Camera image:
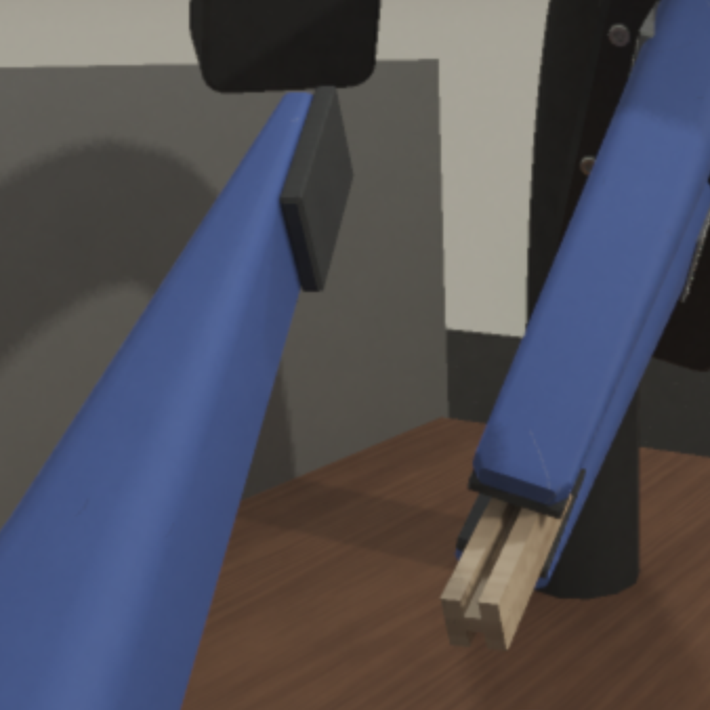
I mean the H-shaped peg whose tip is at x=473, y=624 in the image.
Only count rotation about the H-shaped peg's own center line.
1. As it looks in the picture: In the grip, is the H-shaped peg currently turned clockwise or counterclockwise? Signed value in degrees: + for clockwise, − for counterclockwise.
-19

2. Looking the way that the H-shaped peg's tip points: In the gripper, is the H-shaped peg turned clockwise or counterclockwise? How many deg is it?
19° clockwise
